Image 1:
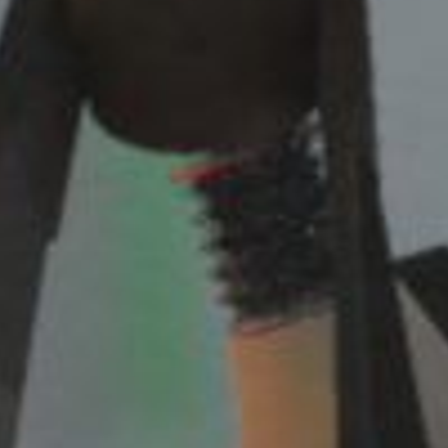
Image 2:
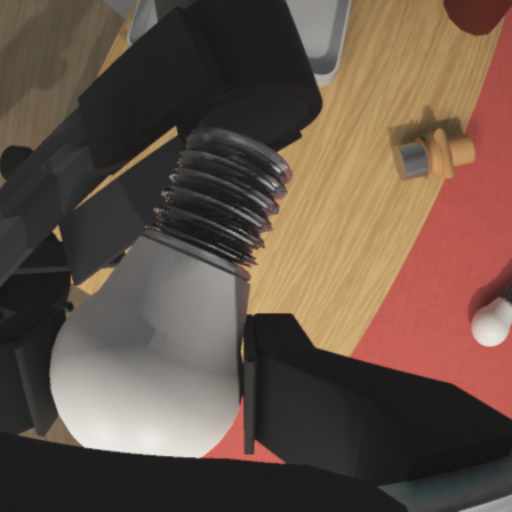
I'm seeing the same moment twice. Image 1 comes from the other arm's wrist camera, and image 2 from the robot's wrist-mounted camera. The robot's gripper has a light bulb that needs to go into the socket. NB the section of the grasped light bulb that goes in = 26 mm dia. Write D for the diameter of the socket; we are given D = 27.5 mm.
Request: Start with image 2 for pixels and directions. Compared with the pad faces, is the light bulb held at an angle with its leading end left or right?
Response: Right

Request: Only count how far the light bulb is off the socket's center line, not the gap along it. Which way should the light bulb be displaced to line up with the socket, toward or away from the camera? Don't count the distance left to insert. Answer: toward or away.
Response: away

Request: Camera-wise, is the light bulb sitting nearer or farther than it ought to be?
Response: nearer

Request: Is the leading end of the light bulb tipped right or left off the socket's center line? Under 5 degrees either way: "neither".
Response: Right

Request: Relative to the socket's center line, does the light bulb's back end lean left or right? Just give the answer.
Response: Left
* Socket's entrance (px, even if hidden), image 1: (208, 89)
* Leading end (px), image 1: (245, 143)
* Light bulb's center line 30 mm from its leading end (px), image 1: (321, 330)
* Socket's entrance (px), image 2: (251, 123)
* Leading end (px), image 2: (241, 154)
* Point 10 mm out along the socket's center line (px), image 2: (261, 161)
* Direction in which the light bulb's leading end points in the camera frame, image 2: [0.39, -0.91, 0.13]
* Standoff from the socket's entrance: 8.2 mm
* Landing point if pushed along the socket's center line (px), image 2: (234, 122)
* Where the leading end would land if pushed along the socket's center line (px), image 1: (238, 96)

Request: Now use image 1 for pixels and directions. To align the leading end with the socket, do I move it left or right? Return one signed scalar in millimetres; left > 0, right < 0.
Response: 4.1

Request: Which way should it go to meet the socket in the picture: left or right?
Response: Left
